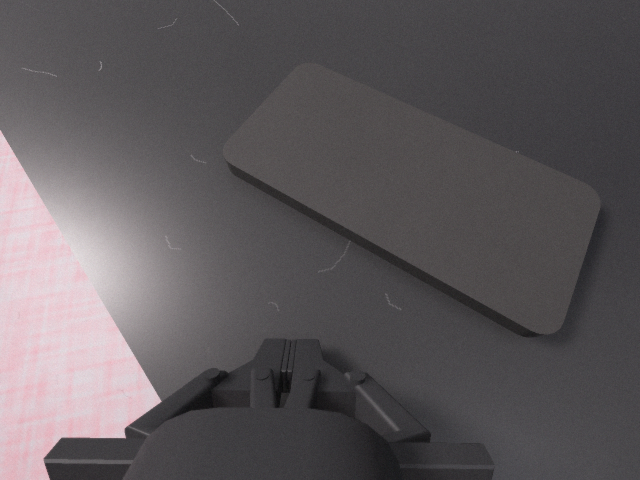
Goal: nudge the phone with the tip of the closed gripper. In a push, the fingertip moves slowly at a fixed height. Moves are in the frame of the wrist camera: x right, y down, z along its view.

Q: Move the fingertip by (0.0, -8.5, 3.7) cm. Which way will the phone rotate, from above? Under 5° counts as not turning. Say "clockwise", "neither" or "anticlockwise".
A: clockwise
